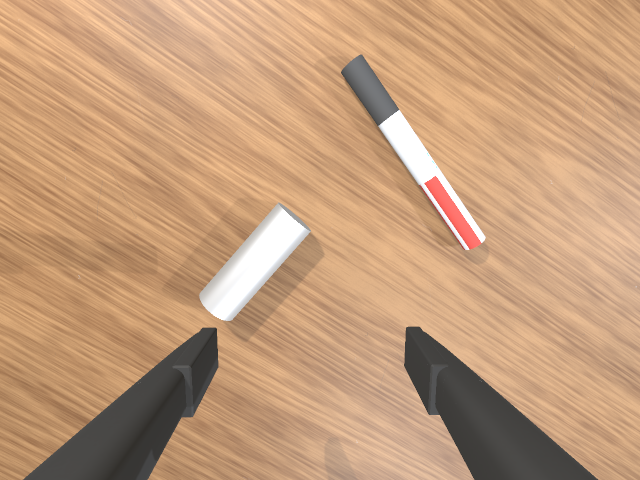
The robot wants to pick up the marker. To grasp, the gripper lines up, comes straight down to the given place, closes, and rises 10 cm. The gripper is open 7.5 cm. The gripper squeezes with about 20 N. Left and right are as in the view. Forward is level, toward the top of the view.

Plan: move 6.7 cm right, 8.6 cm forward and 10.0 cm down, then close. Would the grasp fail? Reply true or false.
false

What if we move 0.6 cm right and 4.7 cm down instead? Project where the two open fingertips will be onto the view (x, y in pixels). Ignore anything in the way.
(252, 307) and (393, 307)

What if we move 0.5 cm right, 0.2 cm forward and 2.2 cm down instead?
(241, 322) and (403, 321)
